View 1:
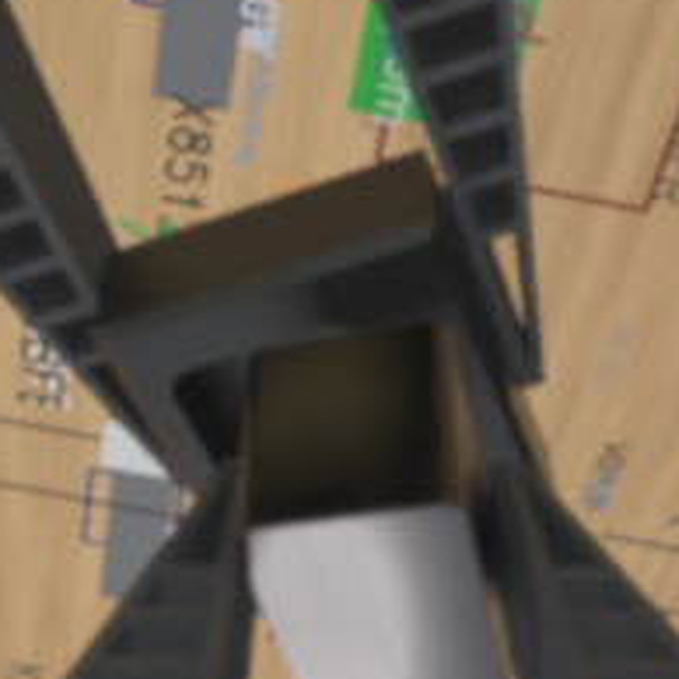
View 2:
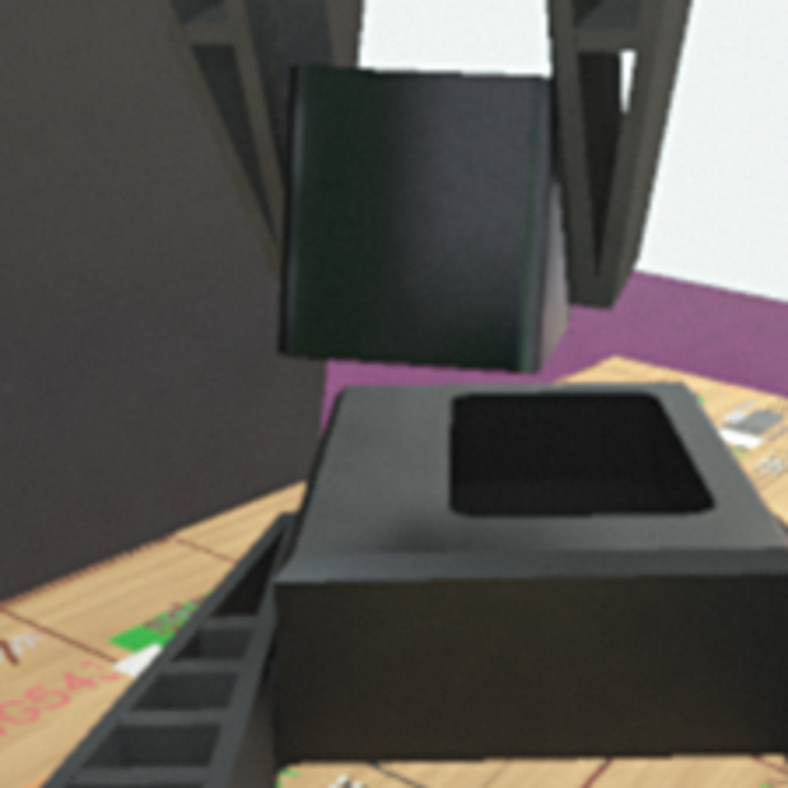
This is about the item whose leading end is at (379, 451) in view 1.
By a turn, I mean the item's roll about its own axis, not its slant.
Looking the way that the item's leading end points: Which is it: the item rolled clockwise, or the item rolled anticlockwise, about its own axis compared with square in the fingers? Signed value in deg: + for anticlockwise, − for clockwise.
+13

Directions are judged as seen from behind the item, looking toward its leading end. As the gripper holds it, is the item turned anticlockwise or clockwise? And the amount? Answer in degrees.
13° anticlockwise

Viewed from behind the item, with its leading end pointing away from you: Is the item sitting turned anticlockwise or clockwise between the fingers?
anticlockwise

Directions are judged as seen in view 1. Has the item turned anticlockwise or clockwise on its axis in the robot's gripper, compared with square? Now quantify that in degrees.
13° anticlockwise
